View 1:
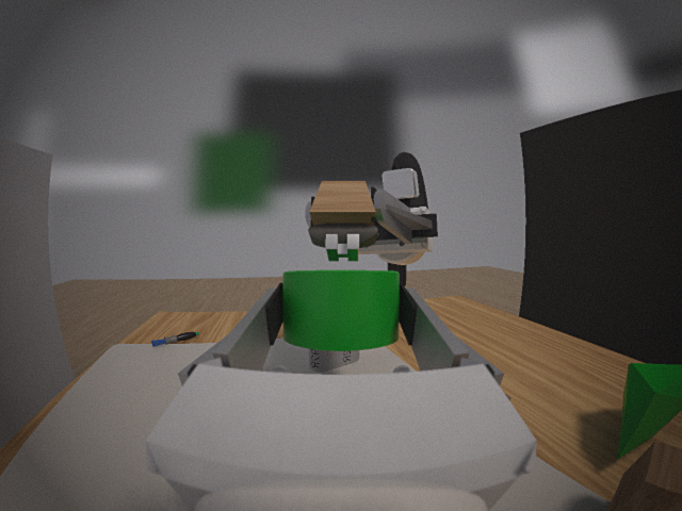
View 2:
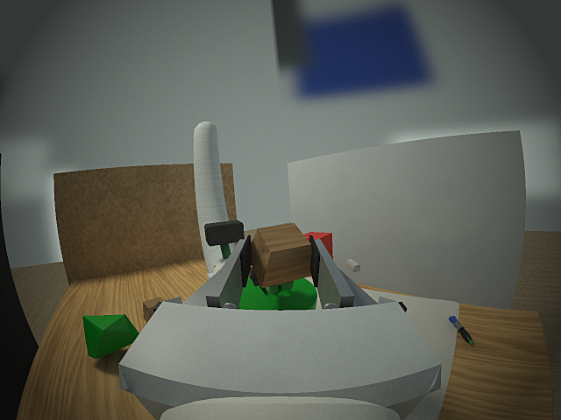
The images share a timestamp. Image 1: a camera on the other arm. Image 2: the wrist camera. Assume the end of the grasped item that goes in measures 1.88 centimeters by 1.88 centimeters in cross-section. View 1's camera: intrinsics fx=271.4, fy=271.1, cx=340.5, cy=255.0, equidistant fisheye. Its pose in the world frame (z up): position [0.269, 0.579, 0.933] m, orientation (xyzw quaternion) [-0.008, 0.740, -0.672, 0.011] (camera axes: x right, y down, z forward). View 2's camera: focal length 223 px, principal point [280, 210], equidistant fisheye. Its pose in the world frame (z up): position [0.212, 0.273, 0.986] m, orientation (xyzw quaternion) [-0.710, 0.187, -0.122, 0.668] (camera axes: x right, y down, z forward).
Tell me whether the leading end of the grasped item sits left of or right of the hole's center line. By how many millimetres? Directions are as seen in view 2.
1 mm left
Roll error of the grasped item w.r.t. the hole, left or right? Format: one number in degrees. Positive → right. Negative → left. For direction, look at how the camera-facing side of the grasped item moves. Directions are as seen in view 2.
-3
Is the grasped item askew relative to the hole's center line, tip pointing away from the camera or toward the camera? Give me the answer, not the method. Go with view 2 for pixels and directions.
away
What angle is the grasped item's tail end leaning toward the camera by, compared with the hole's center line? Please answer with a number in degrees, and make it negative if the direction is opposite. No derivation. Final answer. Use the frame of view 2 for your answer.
+16
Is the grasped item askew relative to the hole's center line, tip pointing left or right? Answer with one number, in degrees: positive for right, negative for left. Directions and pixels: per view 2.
-6
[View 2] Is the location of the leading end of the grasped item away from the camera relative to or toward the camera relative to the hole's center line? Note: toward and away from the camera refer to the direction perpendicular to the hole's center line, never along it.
toward
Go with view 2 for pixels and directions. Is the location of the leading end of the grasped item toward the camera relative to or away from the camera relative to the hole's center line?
toward
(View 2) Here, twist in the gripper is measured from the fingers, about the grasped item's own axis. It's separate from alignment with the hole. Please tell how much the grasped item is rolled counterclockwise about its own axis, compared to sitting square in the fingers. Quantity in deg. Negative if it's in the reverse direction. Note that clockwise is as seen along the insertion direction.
+23
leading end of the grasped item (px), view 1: [342, 255]
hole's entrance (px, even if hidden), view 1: [338, 272]
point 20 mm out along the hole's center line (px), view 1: [338, 237]
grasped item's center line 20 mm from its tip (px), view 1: [343, 225]
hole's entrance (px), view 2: [276, 290]
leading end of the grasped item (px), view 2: [275, 283]
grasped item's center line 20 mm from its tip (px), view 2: [278, 264]
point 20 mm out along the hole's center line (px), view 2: [276, 269]
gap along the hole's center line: 10 mm
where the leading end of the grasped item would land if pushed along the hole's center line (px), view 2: [275, 293]
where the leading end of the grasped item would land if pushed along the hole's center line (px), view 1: [342, 272]
